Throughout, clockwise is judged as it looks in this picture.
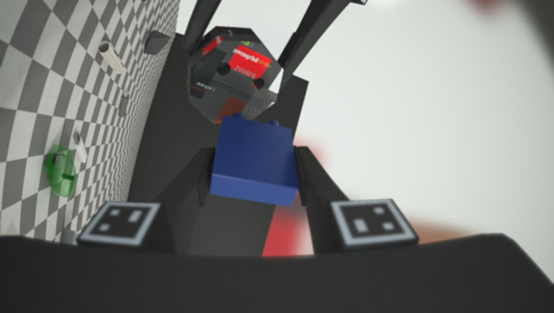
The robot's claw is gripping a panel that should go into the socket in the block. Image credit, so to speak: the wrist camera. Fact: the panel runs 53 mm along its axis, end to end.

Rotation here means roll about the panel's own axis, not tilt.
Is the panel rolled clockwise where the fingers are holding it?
Yes
